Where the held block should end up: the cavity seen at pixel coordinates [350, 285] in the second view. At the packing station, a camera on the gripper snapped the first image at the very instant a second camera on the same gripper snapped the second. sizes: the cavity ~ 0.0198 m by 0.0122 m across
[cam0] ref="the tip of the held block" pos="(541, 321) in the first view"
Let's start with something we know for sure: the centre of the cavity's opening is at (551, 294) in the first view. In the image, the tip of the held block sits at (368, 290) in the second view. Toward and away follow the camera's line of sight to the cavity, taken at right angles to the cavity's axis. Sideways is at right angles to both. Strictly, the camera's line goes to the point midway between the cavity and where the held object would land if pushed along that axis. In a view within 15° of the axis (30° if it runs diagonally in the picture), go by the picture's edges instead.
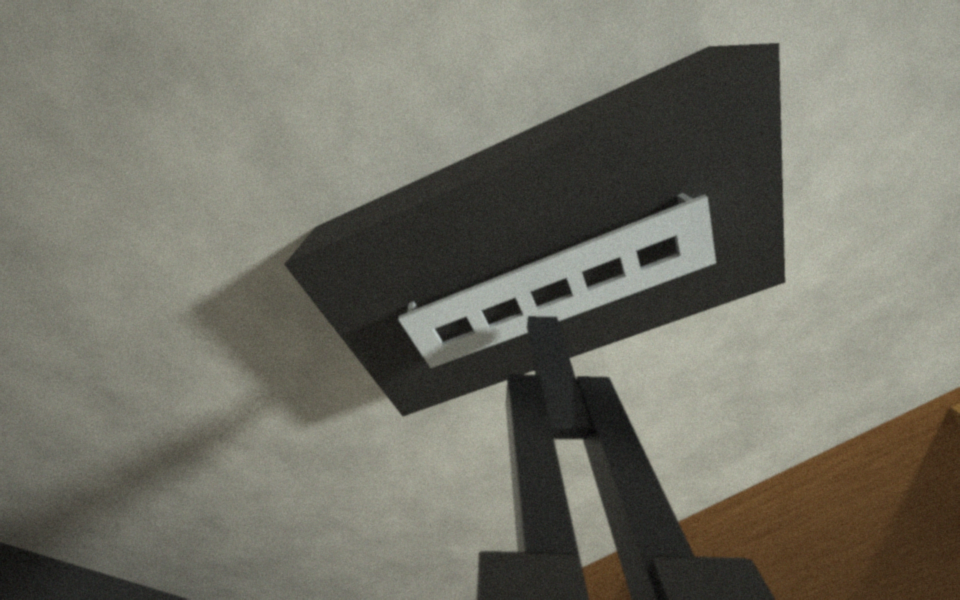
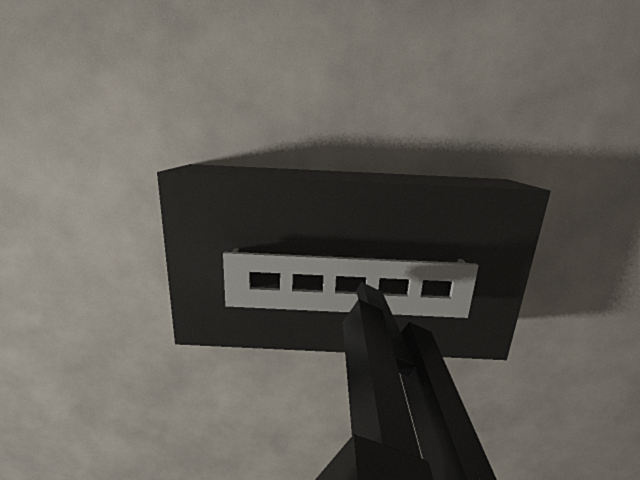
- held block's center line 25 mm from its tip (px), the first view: (549, 355)
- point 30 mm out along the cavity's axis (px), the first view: (566, 328)
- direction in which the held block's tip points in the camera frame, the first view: [0.00, -0.52, 0.85]
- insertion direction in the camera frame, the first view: [-0.05, -0.50, 0.86]
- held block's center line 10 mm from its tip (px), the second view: (371, 299)
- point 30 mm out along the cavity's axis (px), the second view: (354, 309)
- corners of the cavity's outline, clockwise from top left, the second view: (335, 275), (367, 277), (365, 294), (334, 293)
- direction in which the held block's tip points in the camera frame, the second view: [-0.03, -0.31, 0.95]
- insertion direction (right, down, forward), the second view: [0.02, -0.31, 0.95]
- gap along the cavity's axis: 14 mm
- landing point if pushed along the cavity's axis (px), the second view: (366, 280)
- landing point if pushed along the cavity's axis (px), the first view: (536, 306)
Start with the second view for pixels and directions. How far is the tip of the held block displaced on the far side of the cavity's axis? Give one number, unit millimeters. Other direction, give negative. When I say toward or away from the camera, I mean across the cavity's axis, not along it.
-1
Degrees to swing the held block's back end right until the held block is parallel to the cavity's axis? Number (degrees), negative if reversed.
-3
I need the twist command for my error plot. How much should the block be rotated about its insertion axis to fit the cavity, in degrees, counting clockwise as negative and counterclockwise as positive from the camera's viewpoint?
25°
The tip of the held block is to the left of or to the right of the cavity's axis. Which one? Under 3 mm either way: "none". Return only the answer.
right
